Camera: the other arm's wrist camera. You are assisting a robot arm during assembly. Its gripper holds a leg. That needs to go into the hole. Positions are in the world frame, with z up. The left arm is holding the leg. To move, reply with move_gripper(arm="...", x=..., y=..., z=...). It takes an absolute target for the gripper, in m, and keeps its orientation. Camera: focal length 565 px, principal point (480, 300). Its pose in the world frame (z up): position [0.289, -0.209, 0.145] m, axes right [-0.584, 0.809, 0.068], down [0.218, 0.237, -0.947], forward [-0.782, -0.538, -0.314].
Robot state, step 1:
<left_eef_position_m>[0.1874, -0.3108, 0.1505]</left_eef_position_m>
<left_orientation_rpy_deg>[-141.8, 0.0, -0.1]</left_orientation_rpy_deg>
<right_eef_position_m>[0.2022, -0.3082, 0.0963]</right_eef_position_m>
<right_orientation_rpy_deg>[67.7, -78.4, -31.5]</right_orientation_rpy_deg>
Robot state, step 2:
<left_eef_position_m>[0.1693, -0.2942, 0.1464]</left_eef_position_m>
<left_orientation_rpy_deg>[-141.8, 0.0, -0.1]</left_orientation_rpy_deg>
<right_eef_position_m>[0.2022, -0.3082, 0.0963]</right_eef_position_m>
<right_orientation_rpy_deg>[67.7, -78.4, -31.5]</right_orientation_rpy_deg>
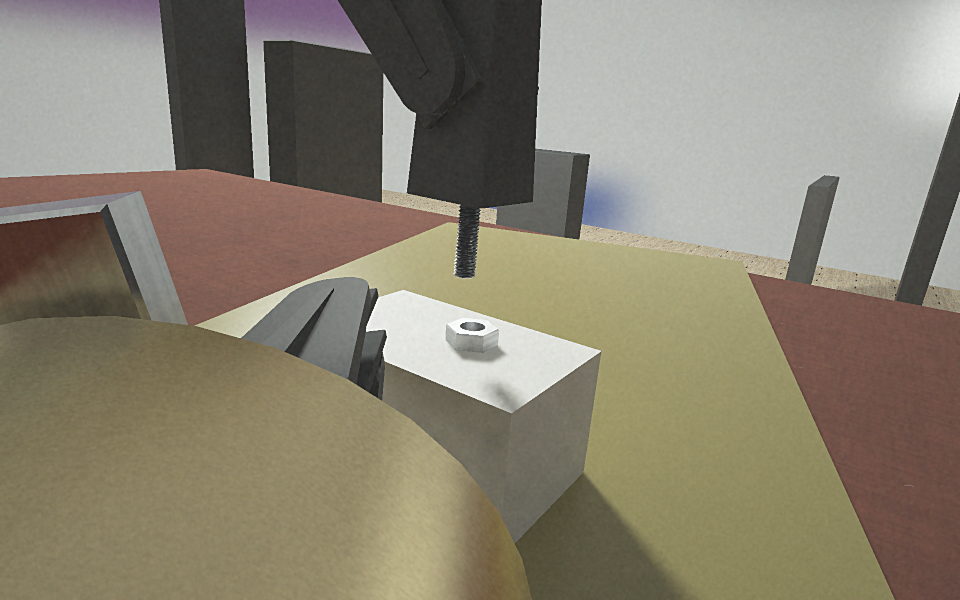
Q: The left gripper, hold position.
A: move_gripper(arm="left", x=0.1693, y=-0.2942, z=0.1464)

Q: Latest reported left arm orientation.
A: [-141.8, 0.0, -0.1]

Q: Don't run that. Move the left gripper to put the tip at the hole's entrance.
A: move_gripper(arm="left", x=0.1684, y=-0.2909, z=0.1323)
